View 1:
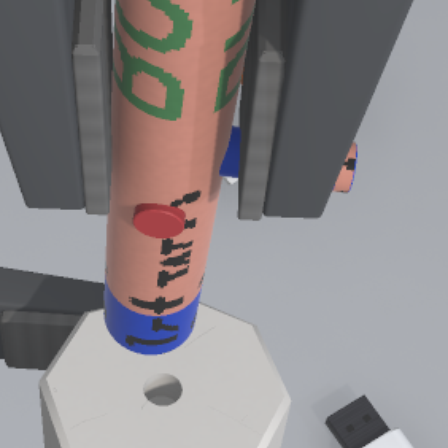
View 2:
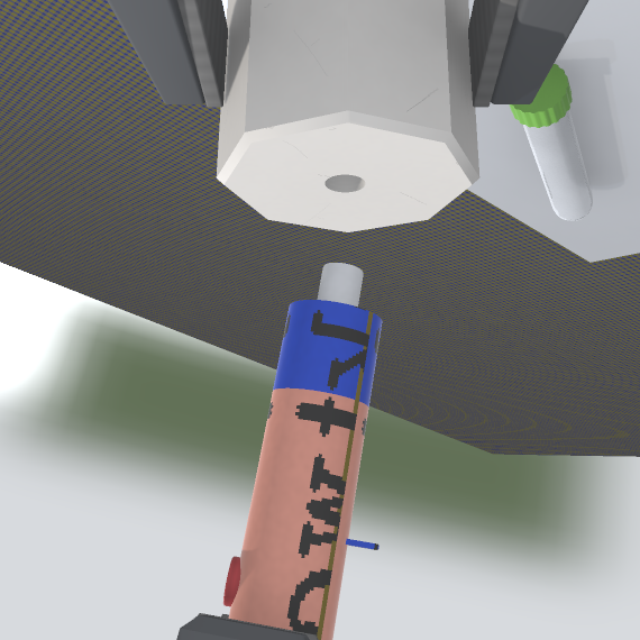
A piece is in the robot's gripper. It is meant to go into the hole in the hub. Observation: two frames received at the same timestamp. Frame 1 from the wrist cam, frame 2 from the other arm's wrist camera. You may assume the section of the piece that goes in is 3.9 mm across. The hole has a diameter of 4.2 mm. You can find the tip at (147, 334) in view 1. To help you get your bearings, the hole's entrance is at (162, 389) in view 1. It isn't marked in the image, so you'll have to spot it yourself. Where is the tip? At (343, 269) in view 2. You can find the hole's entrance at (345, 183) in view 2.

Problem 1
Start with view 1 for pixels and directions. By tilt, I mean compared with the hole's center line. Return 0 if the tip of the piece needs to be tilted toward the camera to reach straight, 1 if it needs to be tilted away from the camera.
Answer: 0
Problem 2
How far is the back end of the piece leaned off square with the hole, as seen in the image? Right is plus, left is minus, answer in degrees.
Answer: 2°
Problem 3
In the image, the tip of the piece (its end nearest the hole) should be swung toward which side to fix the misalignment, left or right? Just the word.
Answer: right
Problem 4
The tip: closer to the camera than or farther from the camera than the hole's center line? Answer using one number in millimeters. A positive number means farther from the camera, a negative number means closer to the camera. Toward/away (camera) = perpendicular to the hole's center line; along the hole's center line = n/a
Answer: -0.1
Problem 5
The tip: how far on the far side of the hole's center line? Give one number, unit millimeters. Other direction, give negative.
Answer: -0.1
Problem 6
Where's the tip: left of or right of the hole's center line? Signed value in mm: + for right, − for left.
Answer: -1.9
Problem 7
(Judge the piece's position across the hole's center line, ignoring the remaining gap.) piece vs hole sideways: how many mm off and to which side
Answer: 1.9 mm, left
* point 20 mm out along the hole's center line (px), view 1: (170, 270)
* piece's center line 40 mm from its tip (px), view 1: (176, 78)
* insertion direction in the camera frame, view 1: [-0.04, 0.52, 0.85]
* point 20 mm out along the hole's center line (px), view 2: (344, 377)
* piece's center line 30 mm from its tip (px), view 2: (284, 605)
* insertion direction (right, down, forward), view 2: [0.00, -0.92, 0.38]
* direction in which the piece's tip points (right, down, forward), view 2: [0.16, -0.93, 0.34]
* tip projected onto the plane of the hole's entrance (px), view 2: (343, 175)
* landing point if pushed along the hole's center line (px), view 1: (145, 389)
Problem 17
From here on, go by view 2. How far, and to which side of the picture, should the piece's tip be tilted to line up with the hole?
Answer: 9° to the left
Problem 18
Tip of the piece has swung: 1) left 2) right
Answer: 2
